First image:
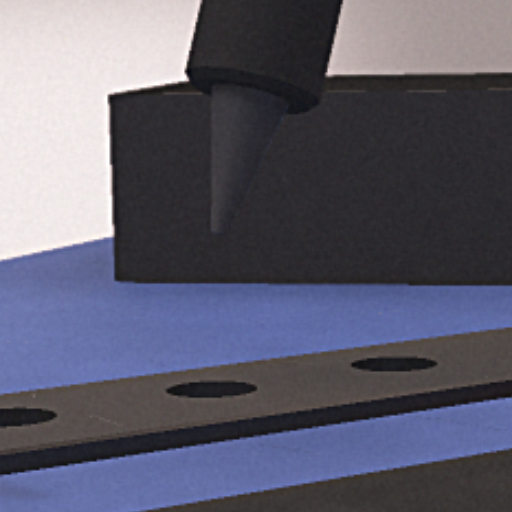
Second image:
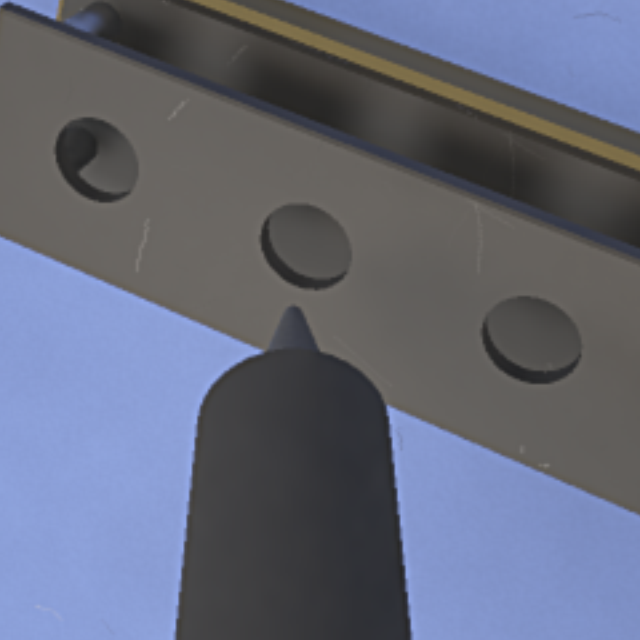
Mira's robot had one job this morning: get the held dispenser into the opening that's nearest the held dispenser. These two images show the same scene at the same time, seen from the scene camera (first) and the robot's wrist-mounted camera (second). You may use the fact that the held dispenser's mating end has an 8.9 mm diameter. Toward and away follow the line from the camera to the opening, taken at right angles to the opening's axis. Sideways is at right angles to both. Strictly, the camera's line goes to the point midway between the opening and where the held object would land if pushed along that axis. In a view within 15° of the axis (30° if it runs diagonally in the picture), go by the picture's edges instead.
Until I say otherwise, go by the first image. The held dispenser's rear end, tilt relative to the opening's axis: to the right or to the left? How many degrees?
right, 14 degrees

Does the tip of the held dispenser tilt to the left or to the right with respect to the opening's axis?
left

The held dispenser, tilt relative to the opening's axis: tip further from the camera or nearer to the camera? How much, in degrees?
nearer, 14 degrees

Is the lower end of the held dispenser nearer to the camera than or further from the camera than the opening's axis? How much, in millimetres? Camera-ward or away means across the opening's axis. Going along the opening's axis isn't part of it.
further, 5.4 mm

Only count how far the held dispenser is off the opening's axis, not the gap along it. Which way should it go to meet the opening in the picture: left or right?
Left

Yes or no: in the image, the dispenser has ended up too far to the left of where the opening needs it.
No
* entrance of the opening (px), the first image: (211, 389)
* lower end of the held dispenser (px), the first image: (219, 233)
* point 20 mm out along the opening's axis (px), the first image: (206, 209)
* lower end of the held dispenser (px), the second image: (293, 313)
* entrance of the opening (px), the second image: (305, 247)
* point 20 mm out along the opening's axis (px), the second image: (232, 349)
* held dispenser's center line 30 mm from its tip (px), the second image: (293, 542)
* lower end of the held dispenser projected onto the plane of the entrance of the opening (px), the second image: (349, 230)
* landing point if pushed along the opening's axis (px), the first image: (223, 380)

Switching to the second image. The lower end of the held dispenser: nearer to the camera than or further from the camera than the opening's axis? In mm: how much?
nearer, 4.9 mm

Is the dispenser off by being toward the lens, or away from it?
Toward the lens, 4.9 mm.
